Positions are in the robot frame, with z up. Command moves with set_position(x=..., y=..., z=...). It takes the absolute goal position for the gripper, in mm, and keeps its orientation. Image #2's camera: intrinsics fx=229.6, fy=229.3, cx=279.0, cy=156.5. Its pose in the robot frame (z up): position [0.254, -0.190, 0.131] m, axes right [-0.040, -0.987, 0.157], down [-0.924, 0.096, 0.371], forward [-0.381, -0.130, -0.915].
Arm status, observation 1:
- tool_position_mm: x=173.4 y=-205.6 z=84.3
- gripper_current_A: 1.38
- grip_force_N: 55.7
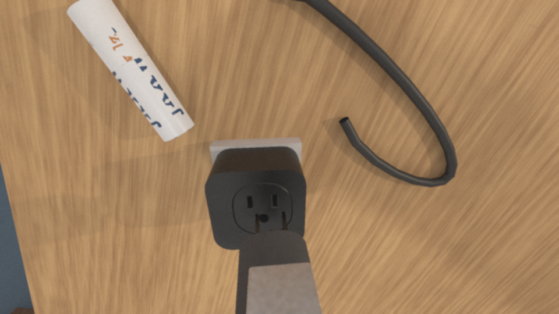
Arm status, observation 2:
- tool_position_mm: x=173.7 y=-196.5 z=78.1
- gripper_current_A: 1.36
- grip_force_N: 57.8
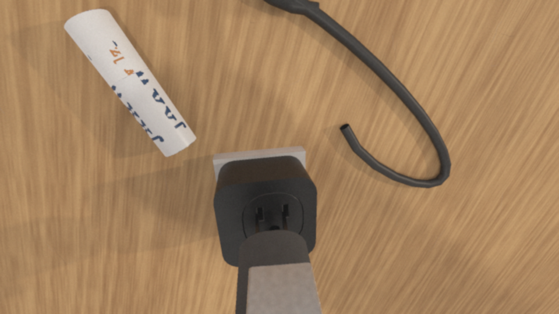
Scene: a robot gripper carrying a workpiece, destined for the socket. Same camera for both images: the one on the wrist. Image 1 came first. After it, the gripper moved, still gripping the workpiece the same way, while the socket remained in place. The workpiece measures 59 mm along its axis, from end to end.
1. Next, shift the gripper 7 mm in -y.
set_position(x=173.7, y=-203.5, z=78.1)
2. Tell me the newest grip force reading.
57.8 N
